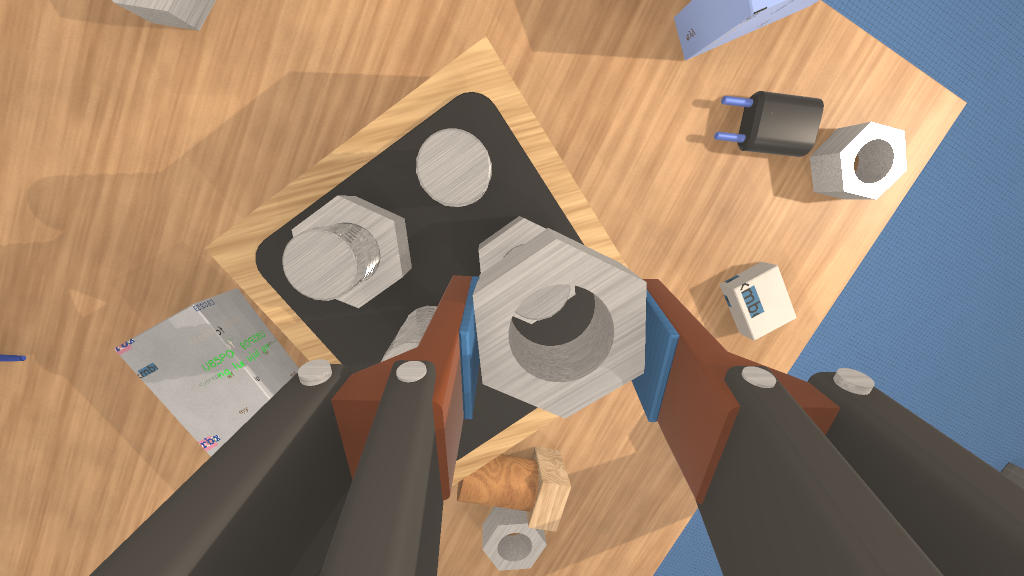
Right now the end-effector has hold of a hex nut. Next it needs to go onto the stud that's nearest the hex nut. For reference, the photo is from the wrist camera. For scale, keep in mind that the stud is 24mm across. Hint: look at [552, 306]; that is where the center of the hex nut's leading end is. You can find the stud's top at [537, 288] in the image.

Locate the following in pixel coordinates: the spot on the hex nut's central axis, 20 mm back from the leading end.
[561, 334]

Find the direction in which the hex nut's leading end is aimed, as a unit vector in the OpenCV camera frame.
[0.00, -0.27, 0.96]

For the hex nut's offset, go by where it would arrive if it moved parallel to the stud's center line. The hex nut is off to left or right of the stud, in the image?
Right

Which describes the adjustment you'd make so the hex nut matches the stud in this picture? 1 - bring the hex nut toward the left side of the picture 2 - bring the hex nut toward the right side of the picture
1

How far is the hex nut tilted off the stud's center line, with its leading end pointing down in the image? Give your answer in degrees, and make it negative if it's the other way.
-3

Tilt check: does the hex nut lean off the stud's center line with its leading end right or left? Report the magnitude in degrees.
right, 5 deg

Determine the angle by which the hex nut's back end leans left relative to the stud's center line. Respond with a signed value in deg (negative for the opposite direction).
5

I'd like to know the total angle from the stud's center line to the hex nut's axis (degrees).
5 deg
